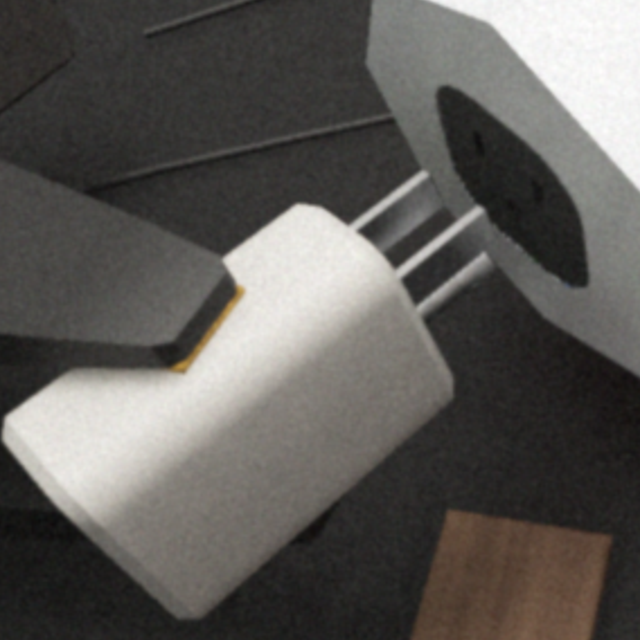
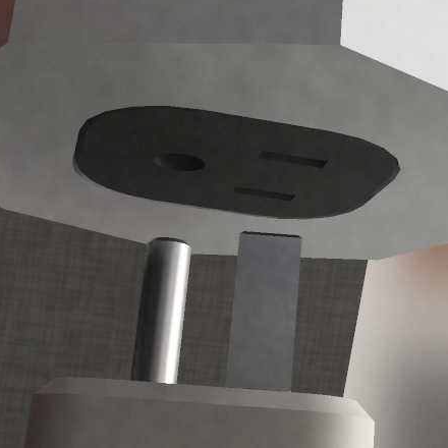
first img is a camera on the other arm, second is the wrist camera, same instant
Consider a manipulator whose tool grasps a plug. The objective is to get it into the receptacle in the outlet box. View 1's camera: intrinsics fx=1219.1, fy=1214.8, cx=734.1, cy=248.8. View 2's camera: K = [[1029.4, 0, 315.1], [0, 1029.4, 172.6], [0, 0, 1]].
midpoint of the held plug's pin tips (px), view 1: (473, 228)
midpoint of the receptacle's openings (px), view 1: (512, 191)
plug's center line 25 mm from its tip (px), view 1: (334, 340)
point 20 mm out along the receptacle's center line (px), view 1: (405, 274)
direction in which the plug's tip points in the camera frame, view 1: [0.66, -0.61, 0.43]
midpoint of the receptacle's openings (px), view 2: (232, 170)
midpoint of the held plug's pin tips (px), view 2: (224, 245)
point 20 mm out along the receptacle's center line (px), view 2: (215, 353)
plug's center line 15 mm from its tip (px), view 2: (210, 387)
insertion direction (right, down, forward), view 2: [0.06, -0.94, 0.33]
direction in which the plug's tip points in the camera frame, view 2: [0.07, -0.95, 0.32]
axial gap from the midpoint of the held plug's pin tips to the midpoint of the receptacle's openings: 8.3 mm
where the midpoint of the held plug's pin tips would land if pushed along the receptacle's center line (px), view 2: (231, 173)
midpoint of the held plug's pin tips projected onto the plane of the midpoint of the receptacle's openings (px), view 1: (516, 195)
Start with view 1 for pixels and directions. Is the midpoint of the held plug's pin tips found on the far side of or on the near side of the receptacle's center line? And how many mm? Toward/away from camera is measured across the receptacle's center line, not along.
near side, 0.5 mm
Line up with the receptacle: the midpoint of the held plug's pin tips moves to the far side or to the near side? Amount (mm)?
far side, 0.5 mm
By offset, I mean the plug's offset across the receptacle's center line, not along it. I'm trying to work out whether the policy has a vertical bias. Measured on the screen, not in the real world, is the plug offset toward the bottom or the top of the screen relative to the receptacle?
Bottom
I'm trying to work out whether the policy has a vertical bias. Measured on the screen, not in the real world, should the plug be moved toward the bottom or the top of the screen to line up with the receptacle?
Top
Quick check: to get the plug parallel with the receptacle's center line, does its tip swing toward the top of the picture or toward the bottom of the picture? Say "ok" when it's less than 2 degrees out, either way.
ok
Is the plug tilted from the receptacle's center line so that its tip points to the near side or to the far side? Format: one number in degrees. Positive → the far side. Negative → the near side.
0
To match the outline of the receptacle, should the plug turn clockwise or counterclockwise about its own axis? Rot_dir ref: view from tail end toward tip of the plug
clockwise
